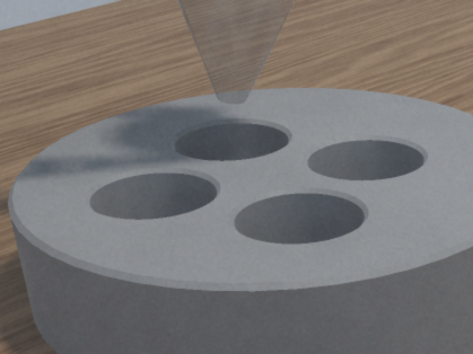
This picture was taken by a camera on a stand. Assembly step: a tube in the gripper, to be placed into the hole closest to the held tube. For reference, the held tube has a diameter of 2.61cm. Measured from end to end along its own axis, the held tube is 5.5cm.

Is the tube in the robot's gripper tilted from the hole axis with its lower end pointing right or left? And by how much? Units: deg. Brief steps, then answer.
Lower end at (231, 98)
20 mm back along its center line: (234, 11)
If it were straight, that would be at (222, 9)
The difference has a component of 11.6 px right
At about 4.56 px/mm, that's 11.6 / 4.56 = 2.5 mm
Its top leans asin(2.5 / 20) = 7° that way, so its lower end points left
Answer: Left, 7 degrees
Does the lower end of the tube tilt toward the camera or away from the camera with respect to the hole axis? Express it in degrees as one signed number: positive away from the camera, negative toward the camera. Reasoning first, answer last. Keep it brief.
Lower end at (231, 98)
20 mm back along its center line: (234, 11)
If it were straight, that would be at (222, 9)
The difference has a component of 1.7 px toward the camera
At about 1.17 px/mm, that's 1.7 / 1.17 = 1.5 mm
Its top leans asin(1.5 / 20) = 4° that way, so its lower end points away from the camera
Answer: 4
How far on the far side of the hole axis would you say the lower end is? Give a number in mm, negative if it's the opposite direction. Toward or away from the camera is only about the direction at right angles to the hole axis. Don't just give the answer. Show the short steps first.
Lower end at (231, 98), hole at (231, 138)
Gap along the axis ≈ 9.5 mm
Pushed straight in, it lands at (236, 138)
Its miss has a component of 0.3 px away from the camera
Scale that way ≈ 1.47 px/mm
Offset = 0.3 / 1.47 = 0.2 mm
Answer: 0.2
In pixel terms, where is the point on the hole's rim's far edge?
(229, 120)
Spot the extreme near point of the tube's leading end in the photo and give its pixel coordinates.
(232, 104)
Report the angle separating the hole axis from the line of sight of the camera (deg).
70 degrees
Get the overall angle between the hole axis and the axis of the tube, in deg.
8 degrees
